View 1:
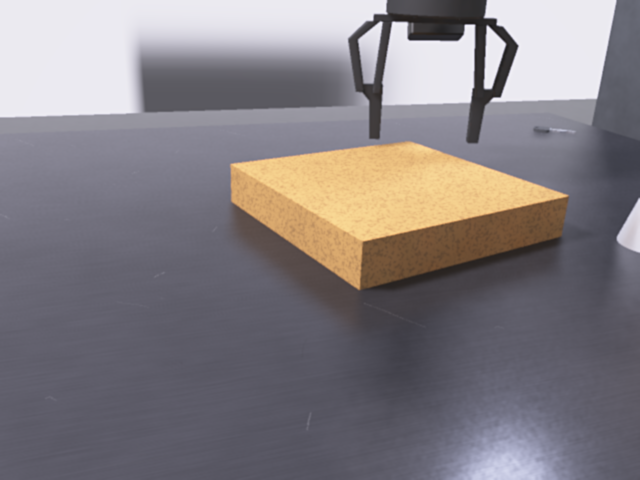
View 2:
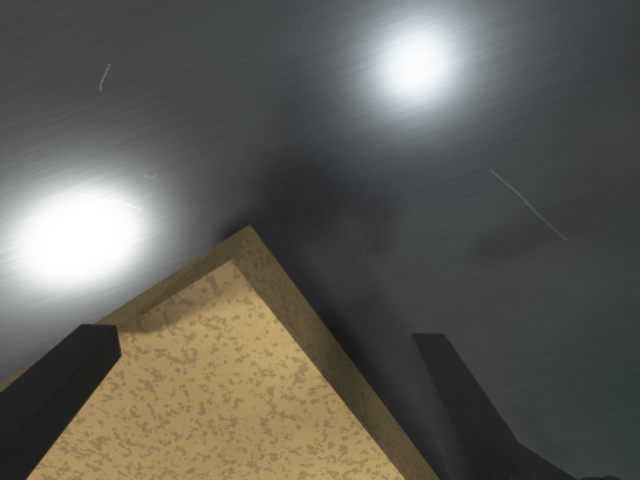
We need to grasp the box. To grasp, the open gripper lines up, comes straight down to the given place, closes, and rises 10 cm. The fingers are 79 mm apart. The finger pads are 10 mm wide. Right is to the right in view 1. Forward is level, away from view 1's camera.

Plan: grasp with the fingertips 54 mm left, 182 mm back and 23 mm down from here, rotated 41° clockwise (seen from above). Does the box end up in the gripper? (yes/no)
no
